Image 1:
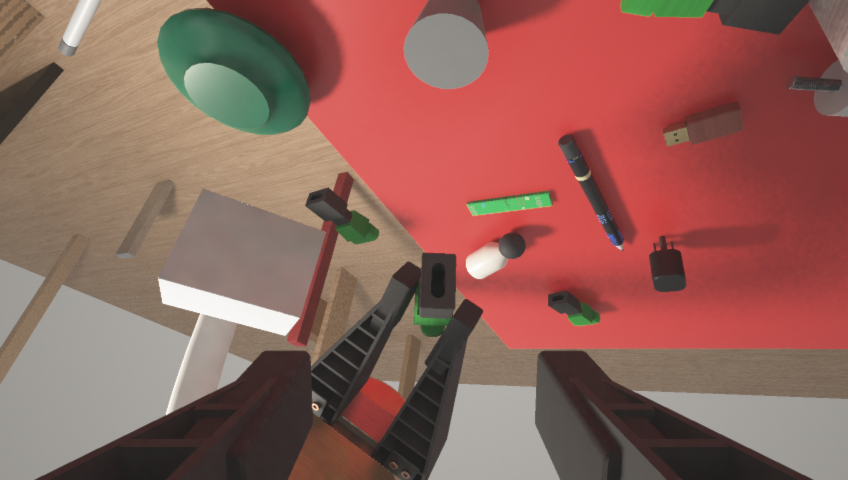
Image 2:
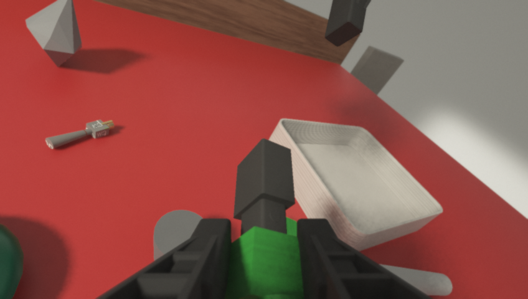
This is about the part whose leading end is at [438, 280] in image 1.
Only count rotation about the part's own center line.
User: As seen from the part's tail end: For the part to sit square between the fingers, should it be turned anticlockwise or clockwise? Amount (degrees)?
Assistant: anticlockwise, 31 degrees

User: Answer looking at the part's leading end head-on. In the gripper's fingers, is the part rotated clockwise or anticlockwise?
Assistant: anticlockwise

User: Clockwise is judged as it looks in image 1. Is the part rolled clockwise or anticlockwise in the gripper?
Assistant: anticlockwise
